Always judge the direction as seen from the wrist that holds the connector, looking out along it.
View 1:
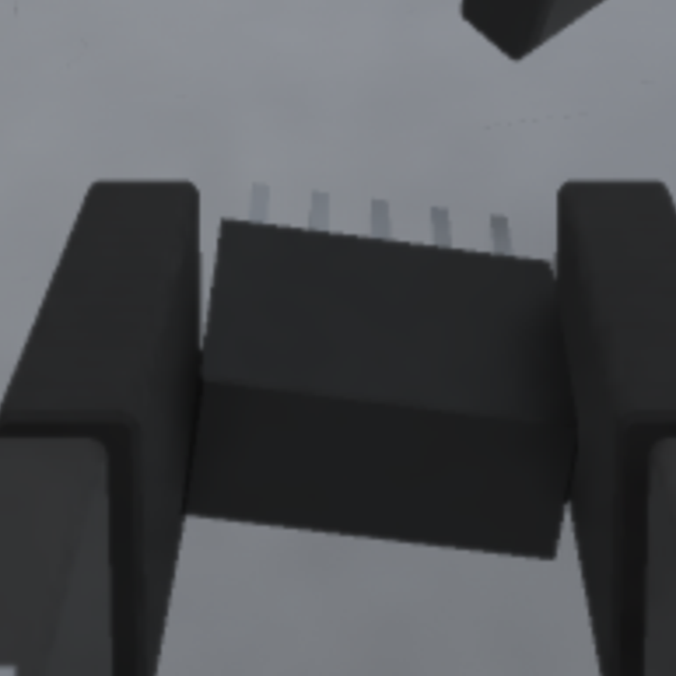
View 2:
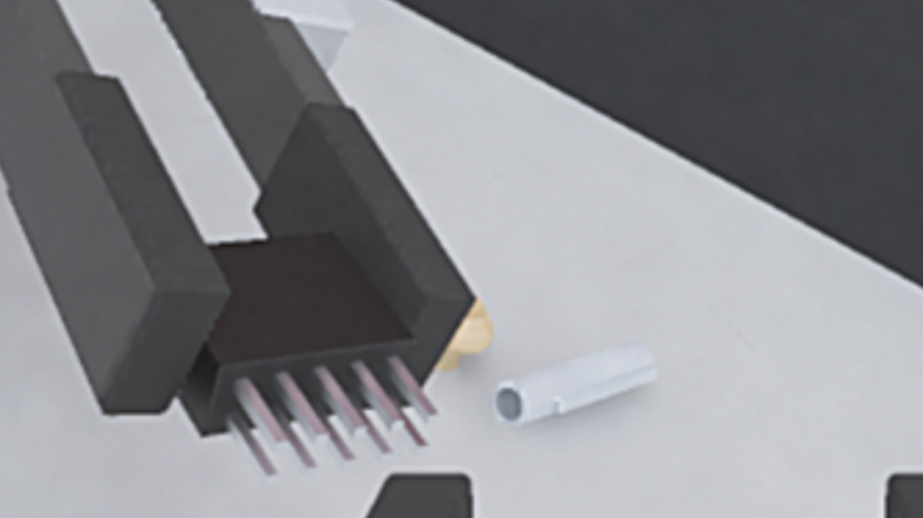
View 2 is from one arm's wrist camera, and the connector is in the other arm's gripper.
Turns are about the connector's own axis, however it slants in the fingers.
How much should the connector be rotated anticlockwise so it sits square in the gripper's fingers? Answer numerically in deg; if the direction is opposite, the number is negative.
9
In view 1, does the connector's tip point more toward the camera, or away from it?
Away
